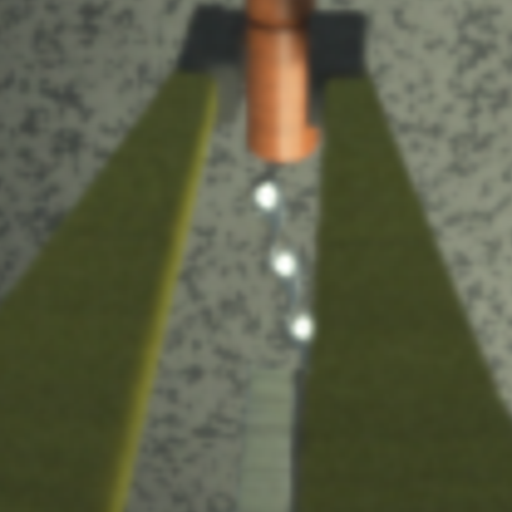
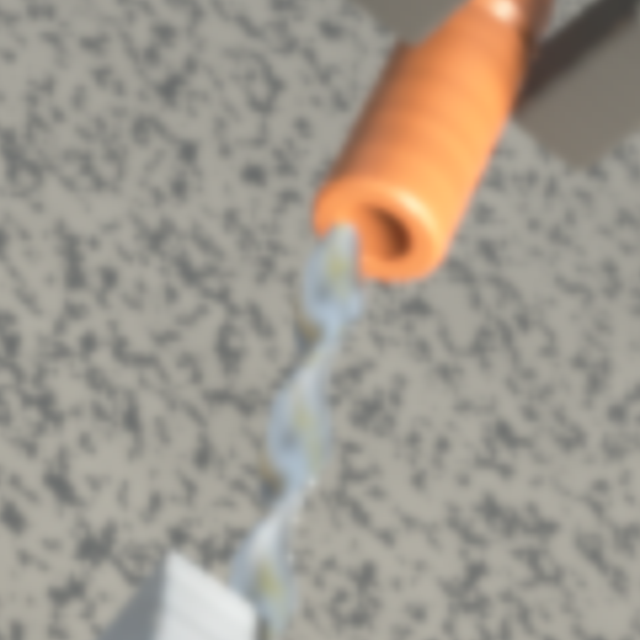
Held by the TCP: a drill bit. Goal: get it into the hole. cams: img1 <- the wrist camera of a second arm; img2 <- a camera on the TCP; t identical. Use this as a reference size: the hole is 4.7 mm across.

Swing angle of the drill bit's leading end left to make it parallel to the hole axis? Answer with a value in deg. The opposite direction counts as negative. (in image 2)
-10.3
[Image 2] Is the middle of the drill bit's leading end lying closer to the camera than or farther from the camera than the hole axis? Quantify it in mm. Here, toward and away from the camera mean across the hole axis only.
closer, 3 mm
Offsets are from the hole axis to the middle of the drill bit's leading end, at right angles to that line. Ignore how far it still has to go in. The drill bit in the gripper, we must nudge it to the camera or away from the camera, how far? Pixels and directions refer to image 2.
Away from the camera, 3 mm.
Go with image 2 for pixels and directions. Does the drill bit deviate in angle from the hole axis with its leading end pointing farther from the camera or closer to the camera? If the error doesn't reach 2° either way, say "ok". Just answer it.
closer
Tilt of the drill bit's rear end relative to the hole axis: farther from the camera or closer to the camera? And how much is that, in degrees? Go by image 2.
farther, 4.1°
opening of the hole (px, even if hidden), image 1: (281,146)
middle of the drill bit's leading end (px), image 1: (262,182)
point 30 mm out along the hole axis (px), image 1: (282,343)
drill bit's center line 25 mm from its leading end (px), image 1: (304,342)
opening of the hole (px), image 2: (374,234)
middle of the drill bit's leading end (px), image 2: (346,241)
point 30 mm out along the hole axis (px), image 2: (186,616)
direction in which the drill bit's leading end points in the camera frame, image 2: [0.24, -0.82, 0.52]
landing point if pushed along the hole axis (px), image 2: (367,197)
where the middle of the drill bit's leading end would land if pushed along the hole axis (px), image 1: (262,154)
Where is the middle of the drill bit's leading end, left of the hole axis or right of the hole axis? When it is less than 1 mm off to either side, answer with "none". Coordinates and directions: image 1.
left
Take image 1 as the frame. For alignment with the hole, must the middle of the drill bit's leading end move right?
yes
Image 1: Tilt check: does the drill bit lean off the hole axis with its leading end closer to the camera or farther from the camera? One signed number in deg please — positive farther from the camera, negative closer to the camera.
-0.3
